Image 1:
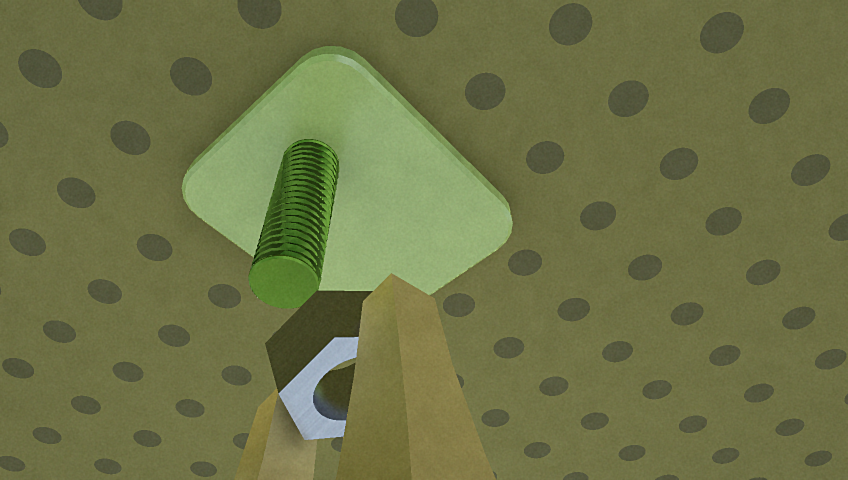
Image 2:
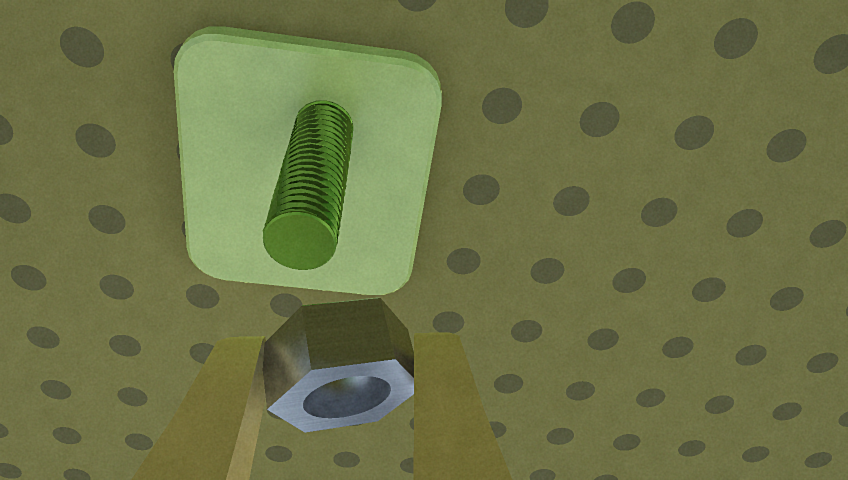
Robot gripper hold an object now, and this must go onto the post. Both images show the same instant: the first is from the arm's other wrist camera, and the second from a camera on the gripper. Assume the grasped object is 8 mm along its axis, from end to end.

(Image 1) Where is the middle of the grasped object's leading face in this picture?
(338, 339)

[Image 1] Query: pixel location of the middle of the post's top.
(283, 284)

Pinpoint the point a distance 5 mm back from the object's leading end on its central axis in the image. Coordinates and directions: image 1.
(348, 367)

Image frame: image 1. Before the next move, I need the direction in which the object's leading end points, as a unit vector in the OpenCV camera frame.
[-0.35, -0.56, 0.75]

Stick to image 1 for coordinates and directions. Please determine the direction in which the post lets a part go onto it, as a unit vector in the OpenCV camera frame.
[-0.01, -0.61, 0.79]

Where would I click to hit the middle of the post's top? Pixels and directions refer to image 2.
(299, 243)

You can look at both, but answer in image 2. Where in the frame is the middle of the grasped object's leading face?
(335, 335)

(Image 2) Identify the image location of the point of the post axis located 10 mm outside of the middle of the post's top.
(288, 294)

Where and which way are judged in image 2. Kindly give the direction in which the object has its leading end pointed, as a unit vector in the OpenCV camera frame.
[-0.23, -0.78, 0.59]

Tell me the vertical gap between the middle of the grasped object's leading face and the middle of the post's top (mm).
10

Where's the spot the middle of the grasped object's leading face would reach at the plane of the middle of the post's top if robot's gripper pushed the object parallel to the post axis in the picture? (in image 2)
(342, 280)

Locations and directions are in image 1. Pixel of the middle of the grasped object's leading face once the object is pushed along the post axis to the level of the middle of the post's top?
(344, 284)

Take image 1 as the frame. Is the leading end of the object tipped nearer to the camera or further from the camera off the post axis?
further

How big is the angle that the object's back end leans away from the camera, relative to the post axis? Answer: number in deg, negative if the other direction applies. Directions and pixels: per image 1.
-5

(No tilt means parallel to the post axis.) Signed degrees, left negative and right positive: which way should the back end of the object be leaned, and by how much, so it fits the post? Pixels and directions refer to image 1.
-19°

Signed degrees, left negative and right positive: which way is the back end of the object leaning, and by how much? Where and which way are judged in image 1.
+19°

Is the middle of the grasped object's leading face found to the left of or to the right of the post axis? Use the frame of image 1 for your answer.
right

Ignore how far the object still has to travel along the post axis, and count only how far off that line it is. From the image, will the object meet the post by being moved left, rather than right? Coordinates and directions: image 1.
Yes

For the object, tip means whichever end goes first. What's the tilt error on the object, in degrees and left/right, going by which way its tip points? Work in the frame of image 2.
16° left
